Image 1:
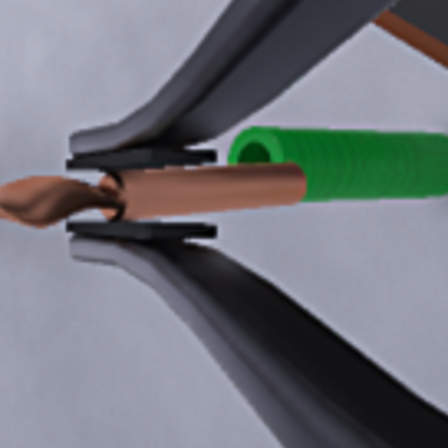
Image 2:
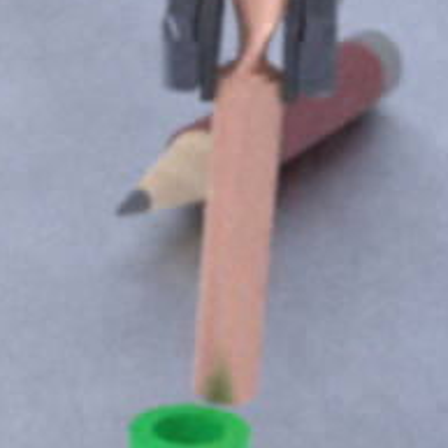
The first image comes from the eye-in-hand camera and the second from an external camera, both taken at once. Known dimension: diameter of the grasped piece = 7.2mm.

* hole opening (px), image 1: [254, 165]
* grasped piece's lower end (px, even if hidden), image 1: [293, 183]
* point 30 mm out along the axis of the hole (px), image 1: [116, 165]
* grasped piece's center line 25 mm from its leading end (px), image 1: [177, 191]
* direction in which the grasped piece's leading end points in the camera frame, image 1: [0.83, -0.06, 0.56]
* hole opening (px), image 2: [189, 429]
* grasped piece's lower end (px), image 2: [223, 395]
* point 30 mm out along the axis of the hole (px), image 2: [197, 164]
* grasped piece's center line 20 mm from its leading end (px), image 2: [237, 228]
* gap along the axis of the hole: 0 mm
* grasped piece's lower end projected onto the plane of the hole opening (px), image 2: [223, 397]
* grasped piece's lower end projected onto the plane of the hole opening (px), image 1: [294, 183]

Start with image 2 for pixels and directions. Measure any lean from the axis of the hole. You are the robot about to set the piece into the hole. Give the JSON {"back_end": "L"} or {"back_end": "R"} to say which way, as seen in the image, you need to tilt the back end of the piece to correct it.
{"back_end": "L"}

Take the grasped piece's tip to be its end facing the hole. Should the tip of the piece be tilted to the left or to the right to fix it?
The tip should be tilted to the right.

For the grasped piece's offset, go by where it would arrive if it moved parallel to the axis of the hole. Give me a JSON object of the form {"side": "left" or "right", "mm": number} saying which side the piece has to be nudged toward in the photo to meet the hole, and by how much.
{"side": "left", "mm": 4}

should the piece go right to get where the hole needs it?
no

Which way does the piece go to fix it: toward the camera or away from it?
Toward the camera, 9 mm.

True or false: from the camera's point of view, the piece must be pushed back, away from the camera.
False
